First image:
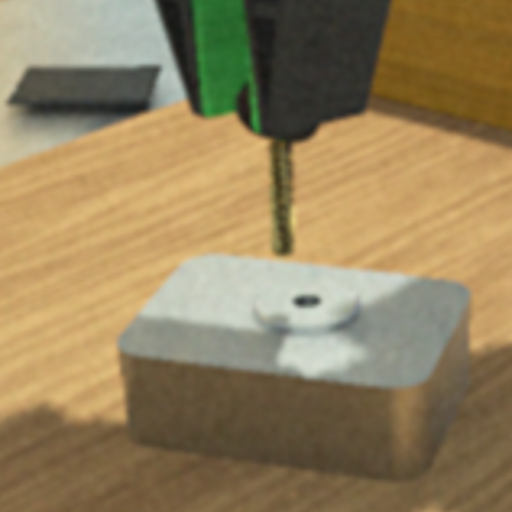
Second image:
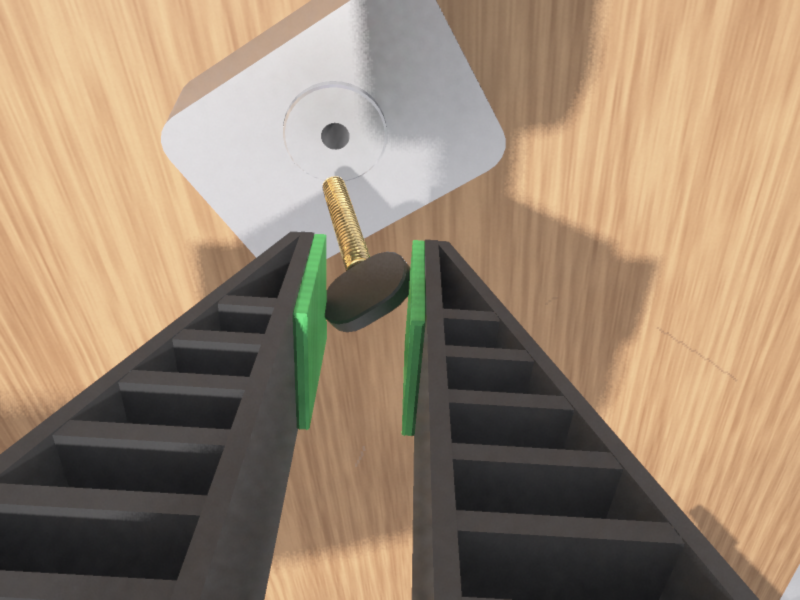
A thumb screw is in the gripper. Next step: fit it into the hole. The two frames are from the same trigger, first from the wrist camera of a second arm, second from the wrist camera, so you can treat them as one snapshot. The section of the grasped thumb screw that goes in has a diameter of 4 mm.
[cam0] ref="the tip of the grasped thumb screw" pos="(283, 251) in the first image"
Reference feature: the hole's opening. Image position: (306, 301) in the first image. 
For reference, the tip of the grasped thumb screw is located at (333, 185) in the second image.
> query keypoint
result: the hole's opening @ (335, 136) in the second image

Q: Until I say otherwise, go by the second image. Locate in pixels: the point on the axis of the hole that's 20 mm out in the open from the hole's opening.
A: (335, 191)
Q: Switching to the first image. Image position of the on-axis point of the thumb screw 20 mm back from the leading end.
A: (280, 146)
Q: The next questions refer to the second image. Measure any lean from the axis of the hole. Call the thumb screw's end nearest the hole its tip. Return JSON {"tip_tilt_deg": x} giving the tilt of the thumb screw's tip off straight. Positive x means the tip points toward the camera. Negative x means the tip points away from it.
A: {"tip_tilt_deg": 5}
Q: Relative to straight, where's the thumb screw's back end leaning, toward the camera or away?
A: It's leaning away from the camera.
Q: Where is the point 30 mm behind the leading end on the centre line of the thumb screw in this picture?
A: (371, 307)
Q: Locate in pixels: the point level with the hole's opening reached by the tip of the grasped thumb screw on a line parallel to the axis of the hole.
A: (333, 158)
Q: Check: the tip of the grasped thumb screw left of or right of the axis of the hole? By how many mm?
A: left, 0.4 mm
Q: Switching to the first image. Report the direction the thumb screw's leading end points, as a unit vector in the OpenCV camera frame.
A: [-0.02, 0.72, 0.70]
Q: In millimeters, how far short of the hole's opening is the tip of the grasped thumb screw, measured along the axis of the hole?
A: 10.4 mm
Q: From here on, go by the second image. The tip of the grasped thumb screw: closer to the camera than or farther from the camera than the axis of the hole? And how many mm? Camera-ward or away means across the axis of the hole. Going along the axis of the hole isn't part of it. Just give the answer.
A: farther, 4.2 mm
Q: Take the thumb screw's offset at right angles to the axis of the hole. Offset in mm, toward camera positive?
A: -4.2 mm
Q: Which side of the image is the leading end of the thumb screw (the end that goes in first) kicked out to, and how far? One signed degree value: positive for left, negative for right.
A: 10°
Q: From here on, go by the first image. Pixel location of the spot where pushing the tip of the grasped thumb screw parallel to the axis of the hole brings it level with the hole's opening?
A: (286, 308)
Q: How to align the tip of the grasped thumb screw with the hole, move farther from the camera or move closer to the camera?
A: farther
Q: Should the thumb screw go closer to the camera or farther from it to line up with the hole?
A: Farther
